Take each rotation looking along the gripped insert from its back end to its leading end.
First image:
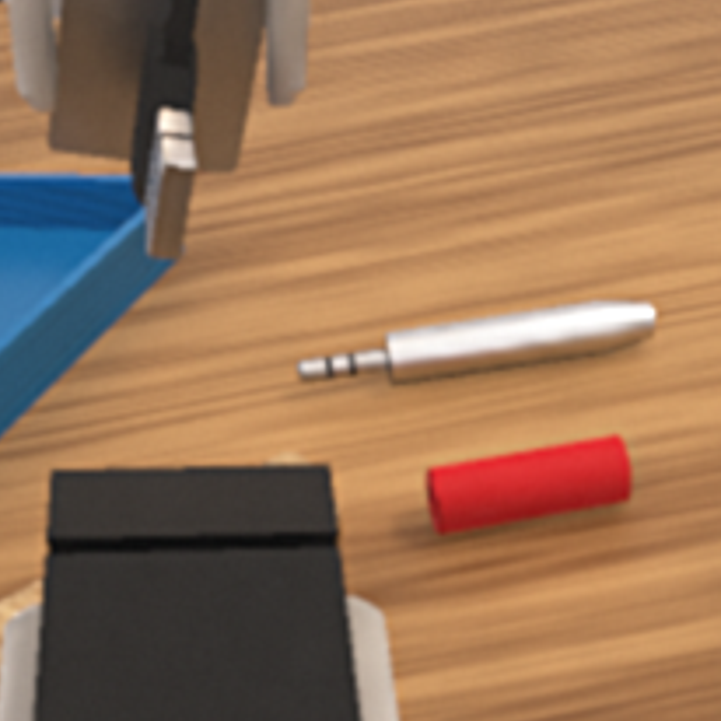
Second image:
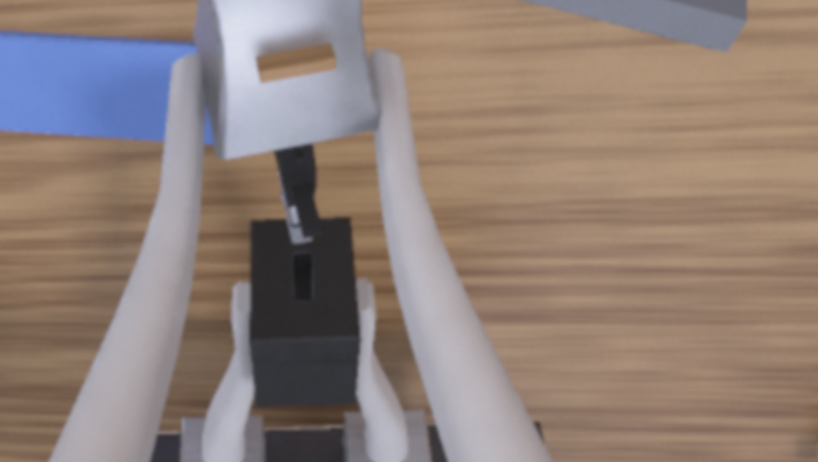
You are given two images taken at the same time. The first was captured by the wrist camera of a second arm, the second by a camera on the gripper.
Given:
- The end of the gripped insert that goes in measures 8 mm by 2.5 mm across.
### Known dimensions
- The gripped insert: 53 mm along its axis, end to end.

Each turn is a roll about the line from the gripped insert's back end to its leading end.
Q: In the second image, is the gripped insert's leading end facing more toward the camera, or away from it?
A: away
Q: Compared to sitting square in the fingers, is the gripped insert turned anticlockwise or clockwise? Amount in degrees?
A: 10.3° anticlockwise
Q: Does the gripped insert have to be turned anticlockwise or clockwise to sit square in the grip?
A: clockwise
